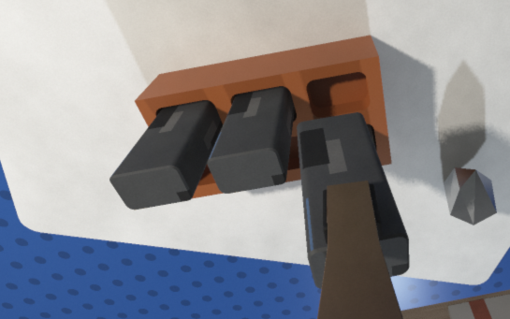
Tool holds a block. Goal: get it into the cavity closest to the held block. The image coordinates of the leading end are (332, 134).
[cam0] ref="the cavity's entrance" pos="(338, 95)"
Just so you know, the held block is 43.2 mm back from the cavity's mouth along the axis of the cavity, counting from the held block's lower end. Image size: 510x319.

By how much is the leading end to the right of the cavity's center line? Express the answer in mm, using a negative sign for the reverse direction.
-4

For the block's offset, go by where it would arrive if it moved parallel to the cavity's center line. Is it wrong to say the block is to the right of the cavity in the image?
Yes

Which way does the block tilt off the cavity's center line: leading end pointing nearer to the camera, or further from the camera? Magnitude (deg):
Nearer, 2 deg

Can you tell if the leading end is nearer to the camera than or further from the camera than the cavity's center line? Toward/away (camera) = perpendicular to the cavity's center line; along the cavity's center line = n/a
Nearer

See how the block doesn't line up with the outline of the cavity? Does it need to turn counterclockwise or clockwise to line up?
counterclockwise

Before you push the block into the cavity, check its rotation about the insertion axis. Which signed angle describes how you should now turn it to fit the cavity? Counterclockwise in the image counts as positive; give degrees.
+3°

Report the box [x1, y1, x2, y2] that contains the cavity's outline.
[304, 70, 371, 118]

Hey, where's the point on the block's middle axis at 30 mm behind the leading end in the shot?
(341, 176)

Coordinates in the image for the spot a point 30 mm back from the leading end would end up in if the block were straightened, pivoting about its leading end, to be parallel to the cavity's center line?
(334, 174)

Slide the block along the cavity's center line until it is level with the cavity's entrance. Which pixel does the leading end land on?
(330, 94)

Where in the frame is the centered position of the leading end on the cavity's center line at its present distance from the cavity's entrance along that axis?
(342, 136)
